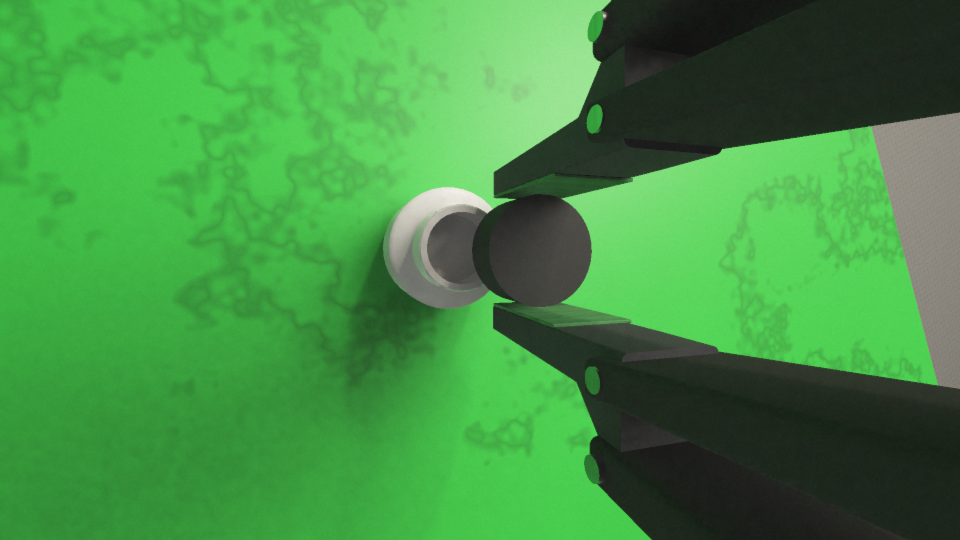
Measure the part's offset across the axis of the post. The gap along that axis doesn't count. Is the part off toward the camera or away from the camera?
away from the camera
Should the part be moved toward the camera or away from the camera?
toward the camera
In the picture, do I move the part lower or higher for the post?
Move it higher in the picture.
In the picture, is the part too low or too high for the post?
It's too low in the picture.
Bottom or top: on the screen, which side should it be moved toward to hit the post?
top
